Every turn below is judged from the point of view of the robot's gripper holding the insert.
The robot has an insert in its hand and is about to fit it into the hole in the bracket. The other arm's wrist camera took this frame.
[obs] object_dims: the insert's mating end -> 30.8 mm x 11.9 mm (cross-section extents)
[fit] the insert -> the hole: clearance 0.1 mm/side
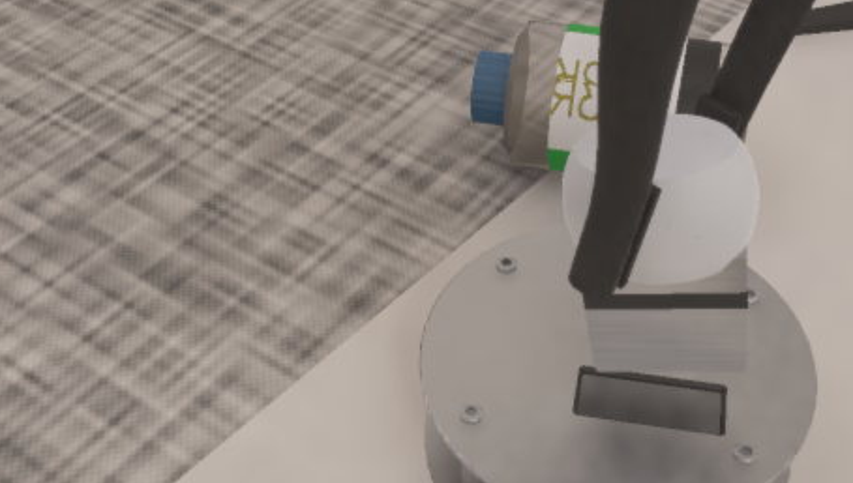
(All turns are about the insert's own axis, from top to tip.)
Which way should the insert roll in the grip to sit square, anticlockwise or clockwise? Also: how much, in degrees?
28.8° clockwise
